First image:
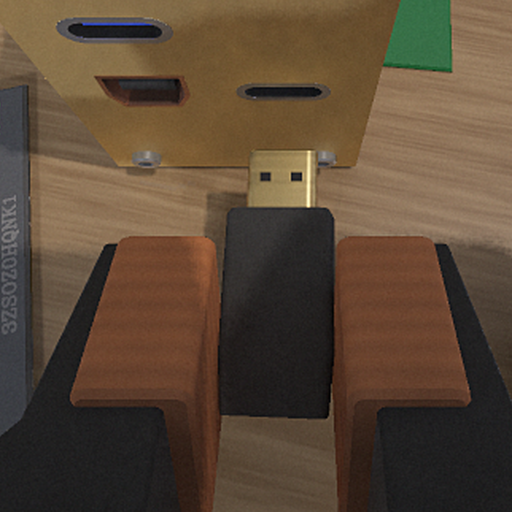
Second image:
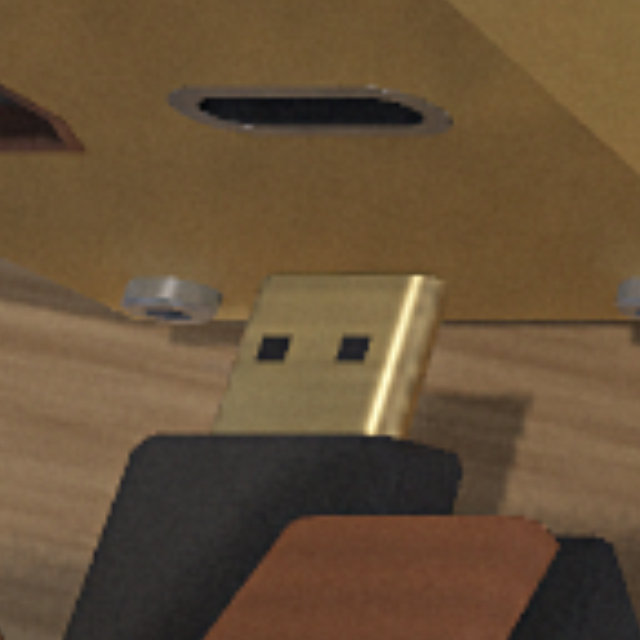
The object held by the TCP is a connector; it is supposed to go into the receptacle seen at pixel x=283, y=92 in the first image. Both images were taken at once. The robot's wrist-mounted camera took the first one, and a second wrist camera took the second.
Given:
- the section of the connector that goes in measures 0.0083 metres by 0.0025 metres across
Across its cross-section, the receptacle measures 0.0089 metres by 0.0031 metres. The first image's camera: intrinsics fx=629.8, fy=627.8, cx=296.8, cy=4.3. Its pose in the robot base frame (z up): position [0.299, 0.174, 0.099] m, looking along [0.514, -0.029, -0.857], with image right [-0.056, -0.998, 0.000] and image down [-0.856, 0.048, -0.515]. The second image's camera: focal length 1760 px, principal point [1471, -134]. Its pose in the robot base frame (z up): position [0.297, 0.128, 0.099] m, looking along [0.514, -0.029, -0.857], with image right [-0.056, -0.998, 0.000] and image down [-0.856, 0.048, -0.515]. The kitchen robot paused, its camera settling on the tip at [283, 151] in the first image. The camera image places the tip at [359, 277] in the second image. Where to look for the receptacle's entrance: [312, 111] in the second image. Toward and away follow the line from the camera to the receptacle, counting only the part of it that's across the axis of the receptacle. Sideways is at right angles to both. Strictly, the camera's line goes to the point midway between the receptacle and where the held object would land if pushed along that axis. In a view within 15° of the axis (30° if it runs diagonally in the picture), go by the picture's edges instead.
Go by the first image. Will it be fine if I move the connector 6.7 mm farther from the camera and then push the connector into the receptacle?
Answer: Not yet. That move goes the wrong way. Tilt the connector's tail end 3° closer to the camera, pivoting on its tip. Turn it 7° clockwise, as seen from its tail end. Shift the connector 6.7 mm closer to the camera. Then guide it straight in.
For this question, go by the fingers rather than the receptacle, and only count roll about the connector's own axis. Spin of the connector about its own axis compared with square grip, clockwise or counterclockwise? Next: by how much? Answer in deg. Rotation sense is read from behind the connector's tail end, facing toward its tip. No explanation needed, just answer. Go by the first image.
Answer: Counterclockwise, 7°
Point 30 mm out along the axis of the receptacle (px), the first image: [279, 397]
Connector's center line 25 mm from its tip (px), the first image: [275, 393]
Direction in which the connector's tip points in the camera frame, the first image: [0.02, -0.88, 0.47]
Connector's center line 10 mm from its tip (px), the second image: [280, 522]
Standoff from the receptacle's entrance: 4.9 mm
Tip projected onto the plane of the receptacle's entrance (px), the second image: [394, 170]
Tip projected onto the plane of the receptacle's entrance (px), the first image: [283, 113]
